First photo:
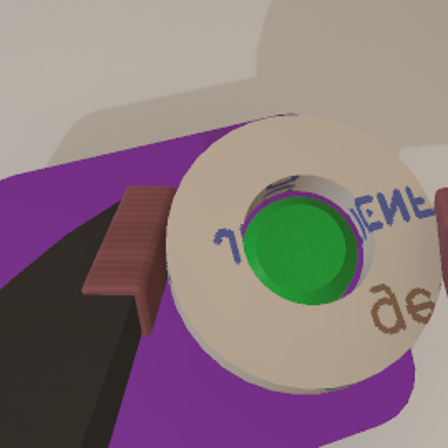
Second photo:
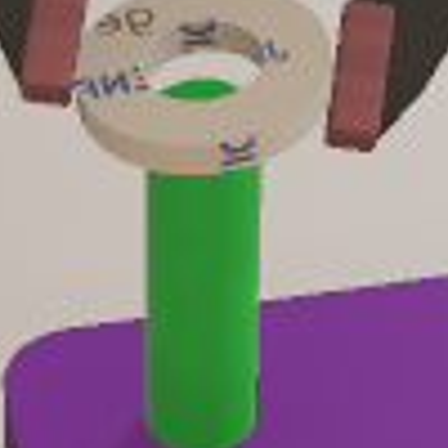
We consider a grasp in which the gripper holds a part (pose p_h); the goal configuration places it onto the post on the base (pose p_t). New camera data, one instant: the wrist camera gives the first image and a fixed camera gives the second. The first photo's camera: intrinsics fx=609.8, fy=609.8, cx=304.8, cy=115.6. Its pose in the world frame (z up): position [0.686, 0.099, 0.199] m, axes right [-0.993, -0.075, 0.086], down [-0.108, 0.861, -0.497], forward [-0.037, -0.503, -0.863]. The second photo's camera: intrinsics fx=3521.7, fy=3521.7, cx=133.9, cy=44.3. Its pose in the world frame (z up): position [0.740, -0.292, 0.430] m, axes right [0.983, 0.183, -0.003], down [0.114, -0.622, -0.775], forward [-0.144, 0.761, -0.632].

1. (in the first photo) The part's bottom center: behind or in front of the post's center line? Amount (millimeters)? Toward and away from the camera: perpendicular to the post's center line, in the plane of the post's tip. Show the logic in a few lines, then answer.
The first photo: bottom at (301, 250), post at (301, 246)
The second photo: bottom at (205, 90), post at (204, 106)
Let g be the gap along the axis, d the offset away from the first photo's camera, and s the offset to the right in the first photo
s ≈ 0.2 mm
In the first photo it looks -0.4 mm out along the axis: 0.32 g + 0.95 d = -0.4
In the second photo it looks 2.2 mm out along the axis: 0.76 g - 0.61 d + 0.21 s = 2.2
Solving: g = 2.0 mm, d = -1.1 mm
=> In front, 1.1 mm
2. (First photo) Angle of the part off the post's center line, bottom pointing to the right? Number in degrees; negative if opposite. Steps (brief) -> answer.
Bottom at (301, 250)
10 mm back along its center line: (317, 223)
If it were straight, that would be at (308, 224)
The difference has a component of 8.0 px to the right
At about 8.39 px/mm, that's 8.0 / 8.39 = 1.0 mm
Its top leans asin(1.0 / 10) = 6° that way, so its bottom points to the left
=> -6
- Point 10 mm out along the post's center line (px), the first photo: (307, 220)
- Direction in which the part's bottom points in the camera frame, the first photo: [-0.19, 0.50, 0.85]
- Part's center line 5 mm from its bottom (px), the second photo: (202, 62)
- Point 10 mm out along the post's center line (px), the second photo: (204, 50)
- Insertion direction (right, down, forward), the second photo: [0.00, 0.77, 0.63]
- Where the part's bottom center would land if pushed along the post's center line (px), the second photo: (205, 101)
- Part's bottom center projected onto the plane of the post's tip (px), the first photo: (300, 254)
